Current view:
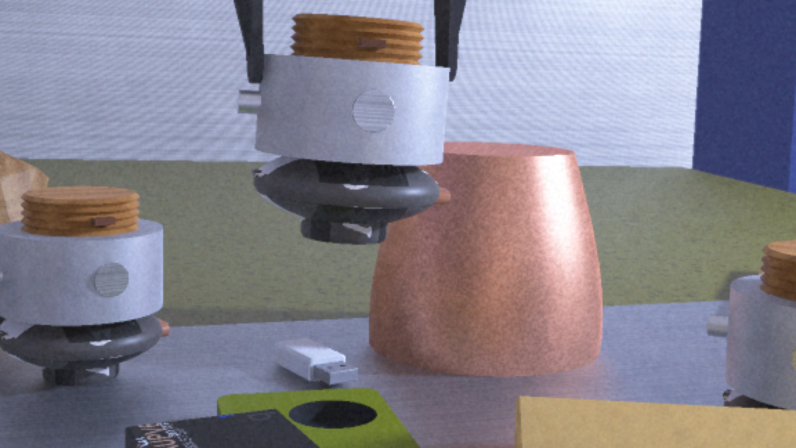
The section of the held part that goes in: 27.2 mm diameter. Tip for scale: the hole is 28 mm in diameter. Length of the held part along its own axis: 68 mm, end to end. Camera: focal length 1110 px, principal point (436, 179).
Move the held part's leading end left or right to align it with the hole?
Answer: Left
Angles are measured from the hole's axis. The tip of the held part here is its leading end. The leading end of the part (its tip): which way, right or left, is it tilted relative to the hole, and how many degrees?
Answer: Left, 2°
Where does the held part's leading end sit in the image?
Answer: (343, 237)
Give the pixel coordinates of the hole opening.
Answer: (332, 413)
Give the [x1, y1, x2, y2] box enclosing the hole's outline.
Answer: [288, 400, 376, 428]
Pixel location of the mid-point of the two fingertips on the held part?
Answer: (353, 82)
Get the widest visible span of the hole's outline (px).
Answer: 88 px
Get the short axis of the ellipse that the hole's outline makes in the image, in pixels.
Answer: 28 px
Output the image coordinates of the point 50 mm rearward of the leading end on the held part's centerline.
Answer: (354, 77)
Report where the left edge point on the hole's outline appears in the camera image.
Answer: (288, 413)
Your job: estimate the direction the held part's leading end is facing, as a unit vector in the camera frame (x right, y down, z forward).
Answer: [-0.08, 0.99, 0.09]
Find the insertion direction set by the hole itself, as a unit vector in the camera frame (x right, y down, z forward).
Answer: [-0.03, 0.99, 0.11]
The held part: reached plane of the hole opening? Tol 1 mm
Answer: No
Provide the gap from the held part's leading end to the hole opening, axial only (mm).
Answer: 56 mm
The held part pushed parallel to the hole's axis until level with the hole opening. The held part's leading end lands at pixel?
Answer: (339, 411)
